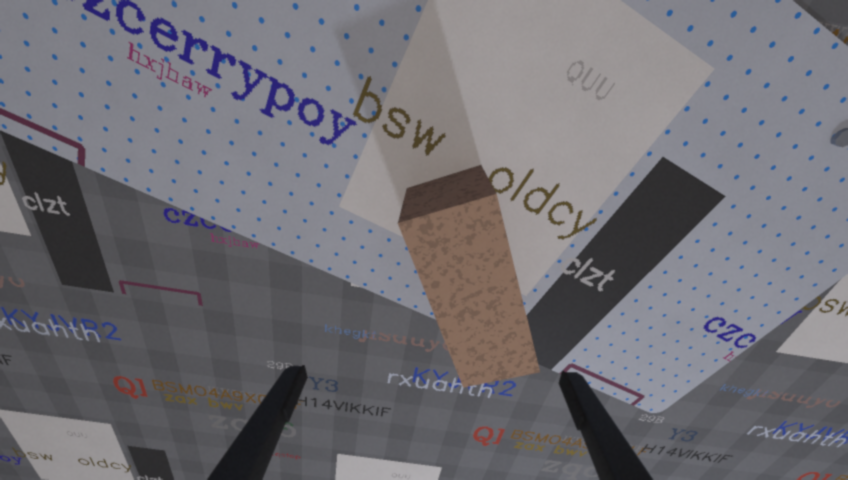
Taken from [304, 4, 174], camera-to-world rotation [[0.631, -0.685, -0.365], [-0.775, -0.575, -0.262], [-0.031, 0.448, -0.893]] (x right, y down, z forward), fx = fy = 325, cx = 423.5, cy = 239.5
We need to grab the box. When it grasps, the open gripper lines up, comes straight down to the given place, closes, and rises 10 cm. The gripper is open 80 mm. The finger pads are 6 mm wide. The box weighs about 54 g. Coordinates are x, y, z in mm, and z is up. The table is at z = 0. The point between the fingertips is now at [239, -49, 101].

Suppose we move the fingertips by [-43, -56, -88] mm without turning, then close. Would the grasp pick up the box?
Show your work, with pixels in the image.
Open fingertips: [396, 337] and [519, 340]
Their height above the table: 13 mm
Way in: clear.
The fingers overlap it by 36 mm from their tips.
They only catch its edge, so the first finger pushes it aside.
Answer: No.
